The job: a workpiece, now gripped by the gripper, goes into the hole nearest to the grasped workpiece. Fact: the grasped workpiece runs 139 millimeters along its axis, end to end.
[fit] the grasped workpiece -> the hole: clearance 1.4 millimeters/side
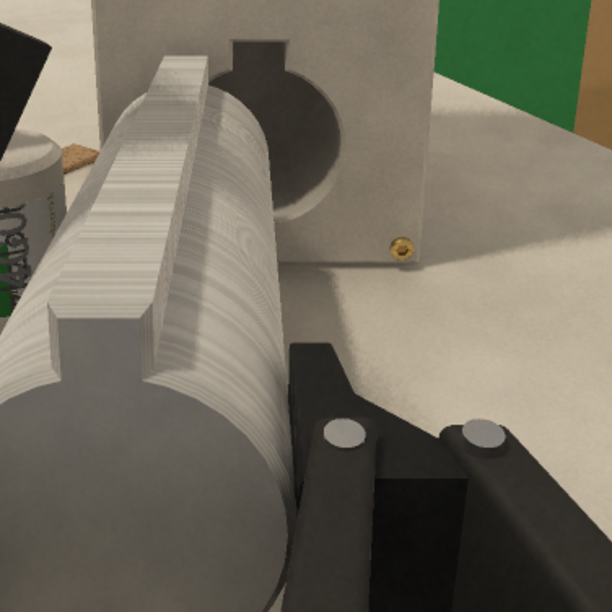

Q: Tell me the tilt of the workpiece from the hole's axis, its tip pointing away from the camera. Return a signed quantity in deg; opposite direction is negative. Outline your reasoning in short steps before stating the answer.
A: Tip at (188, 160)
50 mm back along its center line: (173, 232)
If it were straight, that would be at (173, 252)
The difference has a component of 20.0 px closer to the camera
At about 4.43 px/mm, that's 20.0 / 4.43 = 4.5 mm
Its rear end leans asin(4.5 / 50) = 5° that way, so its tip points farther from the camera
Answer: 5
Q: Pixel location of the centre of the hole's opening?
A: (258, 147)
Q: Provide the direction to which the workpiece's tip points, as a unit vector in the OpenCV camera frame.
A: [0.00, -0.27, 0.96]
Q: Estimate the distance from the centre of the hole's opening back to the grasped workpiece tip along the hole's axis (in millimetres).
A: 8.7
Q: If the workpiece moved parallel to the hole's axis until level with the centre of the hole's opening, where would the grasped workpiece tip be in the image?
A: (190, 147)
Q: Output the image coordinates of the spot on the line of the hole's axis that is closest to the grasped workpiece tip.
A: (258, 160)
